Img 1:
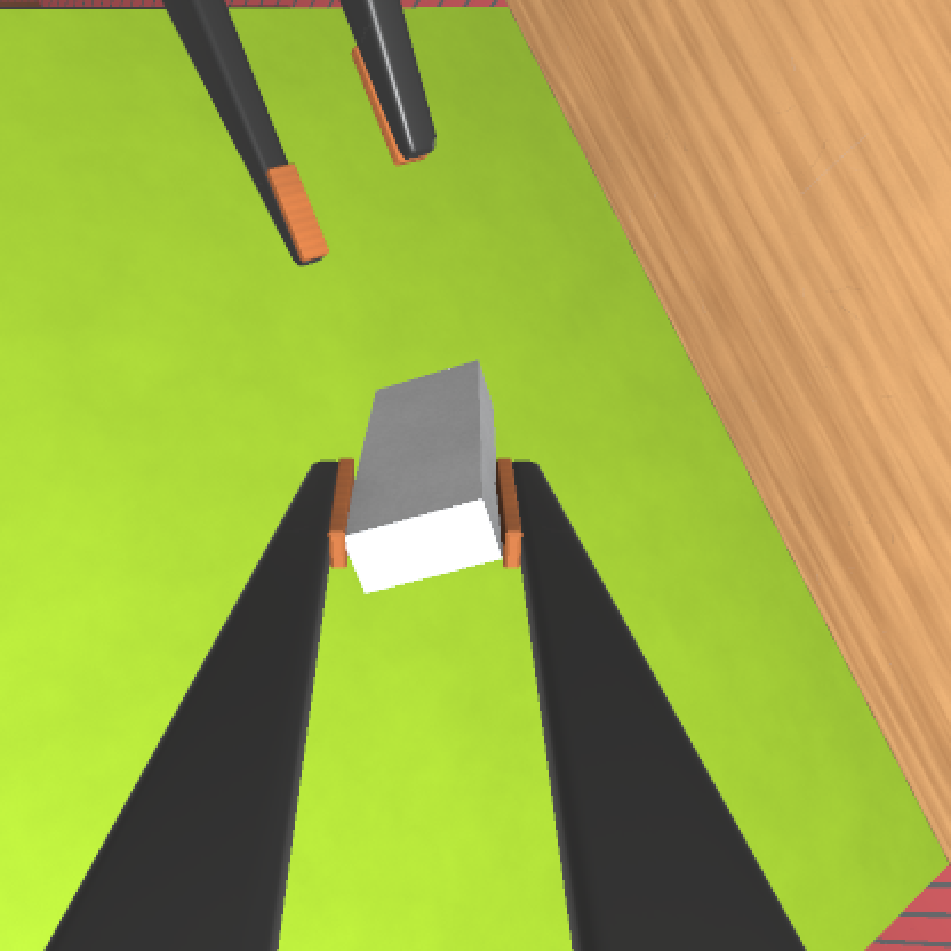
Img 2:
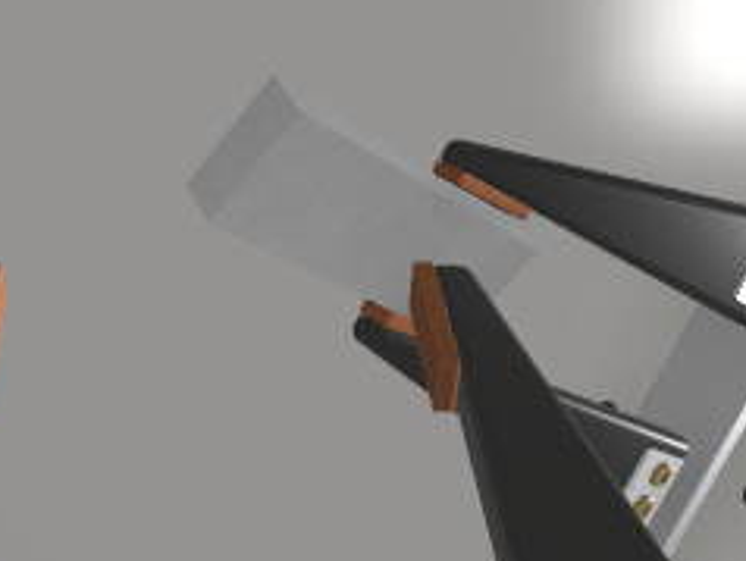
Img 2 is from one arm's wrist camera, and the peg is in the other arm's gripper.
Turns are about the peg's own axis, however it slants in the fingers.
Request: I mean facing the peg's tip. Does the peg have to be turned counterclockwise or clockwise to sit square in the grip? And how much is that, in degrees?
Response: counterclockwise, 18°

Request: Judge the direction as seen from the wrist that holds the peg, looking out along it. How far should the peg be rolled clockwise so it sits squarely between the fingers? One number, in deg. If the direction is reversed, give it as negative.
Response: 18

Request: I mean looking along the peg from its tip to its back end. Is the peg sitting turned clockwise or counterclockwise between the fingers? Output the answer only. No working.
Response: clockwise

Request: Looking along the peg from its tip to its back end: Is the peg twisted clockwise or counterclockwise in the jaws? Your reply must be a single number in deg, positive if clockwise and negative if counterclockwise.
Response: 18
